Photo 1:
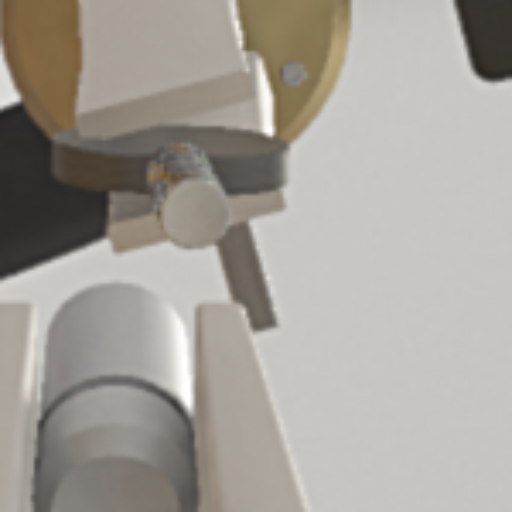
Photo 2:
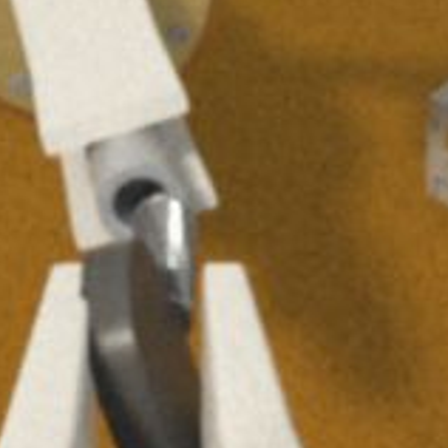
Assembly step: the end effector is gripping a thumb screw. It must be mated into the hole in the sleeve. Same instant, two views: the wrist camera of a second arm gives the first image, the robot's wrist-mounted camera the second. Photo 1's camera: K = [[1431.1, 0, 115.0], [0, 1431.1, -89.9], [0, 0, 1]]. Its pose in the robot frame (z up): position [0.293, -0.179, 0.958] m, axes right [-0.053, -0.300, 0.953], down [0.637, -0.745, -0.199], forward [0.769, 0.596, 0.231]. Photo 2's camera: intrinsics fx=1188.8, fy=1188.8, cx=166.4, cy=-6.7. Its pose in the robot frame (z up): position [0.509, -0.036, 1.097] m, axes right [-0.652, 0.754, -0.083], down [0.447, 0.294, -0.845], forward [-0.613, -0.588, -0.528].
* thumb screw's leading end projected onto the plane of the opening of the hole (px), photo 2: (140, 149)
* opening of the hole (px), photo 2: (141, 206)
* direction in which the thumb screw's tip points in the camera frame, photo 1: [0.04, 0.03, -1.00]
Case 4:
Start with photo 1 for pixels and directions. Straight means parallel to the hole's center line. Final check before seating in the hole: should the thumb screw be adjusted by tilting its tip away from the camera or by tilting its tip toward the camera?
It should be adjusted by tilting its tip 11° away from the camera.
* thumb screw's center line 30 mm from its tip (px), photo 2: (153, 380)
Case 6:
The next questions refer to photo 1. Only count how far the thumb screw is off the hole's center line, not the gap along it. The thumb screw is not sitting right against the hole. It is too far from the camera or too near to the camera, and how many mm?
Too near to the camera, by 2 mm.
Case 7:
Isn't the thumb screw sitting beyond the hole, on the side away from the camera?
No
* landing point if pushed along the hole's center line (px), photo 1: (208, 323)
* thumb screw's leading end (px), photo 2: (164, 220)
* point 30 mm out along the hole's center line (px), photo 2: (173, 313)
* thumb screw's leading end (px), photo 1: (195, 214)
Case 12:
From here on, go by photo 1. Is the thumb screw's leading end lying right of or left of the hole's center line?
right
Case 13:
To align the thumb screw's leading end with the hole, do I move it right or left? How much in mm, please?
left, 9 mm
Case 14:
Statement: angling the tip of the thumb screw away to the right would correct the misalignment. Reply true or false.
false
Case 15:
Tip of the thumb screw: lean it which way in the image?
Left
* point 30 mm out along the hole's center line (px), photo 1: (115, 206)
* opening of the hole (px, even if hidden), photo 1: (115, 346)
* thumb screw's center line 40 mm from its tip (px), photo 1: (165, 143)
